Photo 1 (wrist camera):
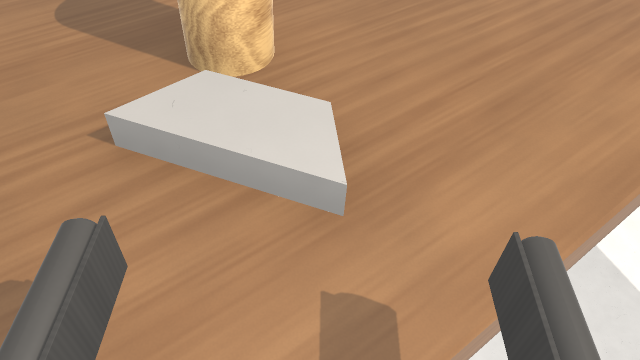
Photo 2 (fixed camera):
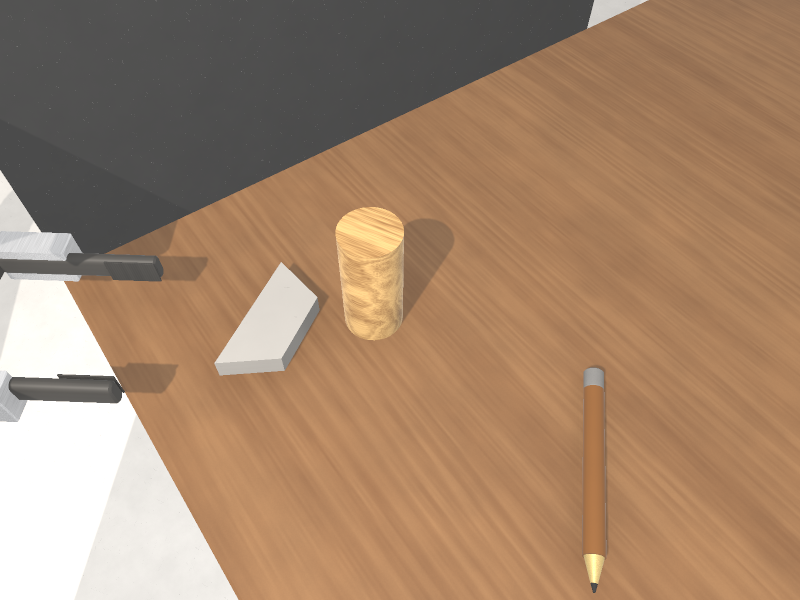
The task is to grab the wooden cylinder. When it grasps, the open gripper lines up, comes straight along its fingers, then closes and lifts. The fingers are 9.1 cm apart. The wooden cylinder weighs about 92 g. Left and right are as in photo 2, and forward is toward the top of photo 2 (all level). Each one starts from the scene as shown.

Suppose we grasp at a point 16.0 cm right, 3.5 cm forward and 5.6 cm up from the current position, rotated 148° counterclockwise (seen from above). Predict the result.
It's held firmly, and lifts cleanly.

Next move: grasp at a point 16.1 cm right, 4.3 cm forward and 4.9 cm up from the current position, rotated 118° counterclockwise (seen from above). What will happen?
It's held firmly, and lifts cleanly.

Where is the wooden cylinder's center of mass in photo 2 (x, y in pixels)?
(372, 277)
